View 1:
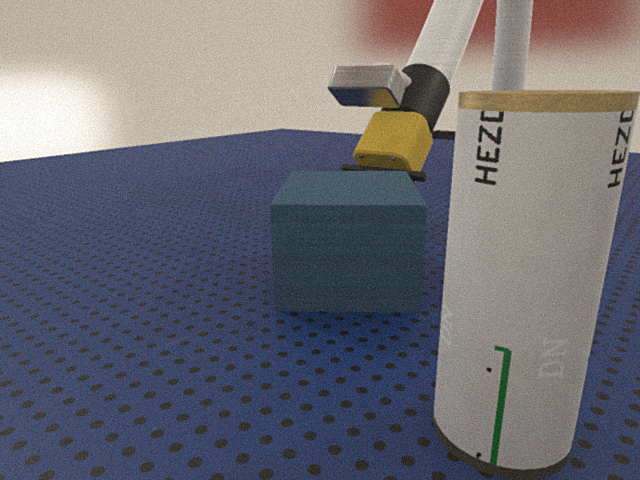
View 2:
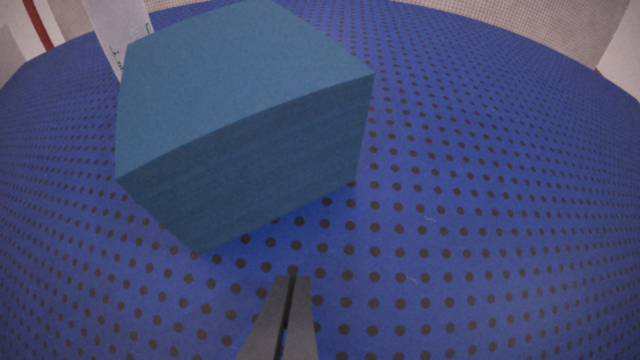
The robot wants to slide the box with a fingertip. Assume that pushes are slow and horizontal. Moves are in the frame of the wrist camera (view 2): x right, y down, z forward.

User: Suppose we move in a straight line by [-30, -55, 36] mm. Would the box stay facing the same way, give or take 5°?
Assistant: Yes.
